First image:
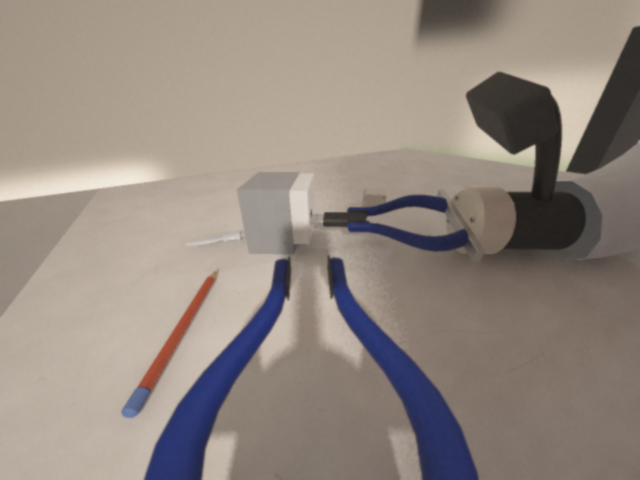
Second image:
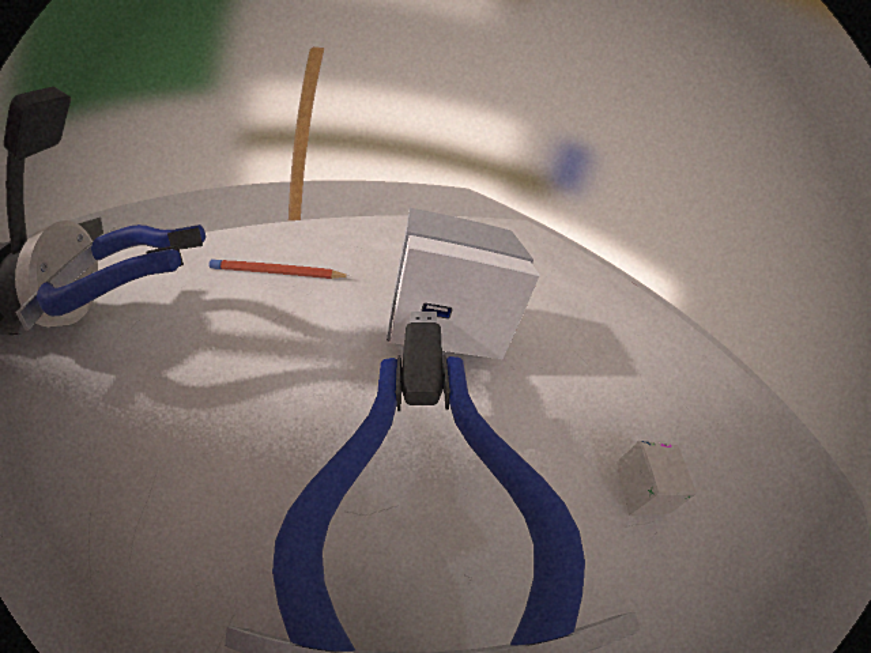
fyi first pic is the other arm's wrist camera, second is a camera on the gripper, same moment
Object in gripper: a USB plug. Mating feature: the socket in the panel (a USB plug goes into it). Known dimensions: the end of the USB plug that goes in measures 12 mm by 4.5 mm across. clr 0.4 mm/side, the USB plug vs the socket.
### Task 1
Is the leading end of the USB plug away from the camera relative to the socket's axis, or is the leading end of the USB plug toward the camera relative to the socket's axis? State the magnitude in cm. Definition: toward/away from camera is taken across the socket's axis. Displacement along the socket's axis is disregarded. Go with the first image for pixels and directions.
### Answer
Toward, 0.36 cm
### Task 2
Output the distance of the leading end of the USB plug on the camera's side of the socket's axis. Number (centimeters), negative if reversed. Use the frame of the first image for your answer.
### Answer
0.36
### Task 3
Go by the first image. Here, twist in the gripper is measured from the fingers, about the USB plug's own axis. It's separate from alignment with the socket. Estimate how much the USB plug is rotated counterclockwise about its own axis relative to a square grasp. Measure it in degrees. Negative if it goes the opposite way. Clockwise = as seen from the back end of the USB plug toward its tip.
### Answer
0
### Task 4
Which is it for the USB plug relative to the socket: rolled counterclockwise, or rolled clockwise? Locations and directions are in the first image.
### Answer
Counterclockwise
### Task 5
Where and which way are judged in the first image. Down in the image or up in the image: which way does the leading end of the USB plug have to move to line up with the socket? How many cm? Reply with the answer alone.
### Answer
Up, 0.52 cm
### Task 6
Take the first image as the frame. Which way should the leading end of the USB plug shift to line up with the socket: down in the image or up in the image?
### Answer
Up
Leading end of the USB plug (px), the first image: [311, 219]
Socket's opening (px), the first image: [311, 213]
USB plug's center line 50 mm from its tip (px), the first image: [364, 220]
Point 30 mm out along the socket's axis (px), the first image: [342, 213]
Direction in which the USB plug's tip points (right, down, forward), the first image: [-0.99, -0.03, 0.10]
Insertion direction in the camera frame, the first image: [-1.00, -0.02, 0.07]
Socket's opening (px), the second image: [436, 310]
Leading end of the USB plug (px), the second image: [423, 315]
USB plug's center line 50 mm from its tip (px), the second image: [421, 395]
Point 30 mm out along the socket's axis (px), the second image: [440, 353]
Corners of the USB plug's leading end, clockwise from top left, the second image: [410, 311], [436, 311], [436, 319], [411, 319]
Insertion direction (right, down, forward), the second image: [-0.04, -0.60, 0.80]
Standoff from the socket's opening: 0.05 cm
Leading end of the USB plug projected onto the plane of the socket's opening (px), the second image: [423, 314]
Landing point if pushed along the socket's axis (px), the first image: [310, 219]
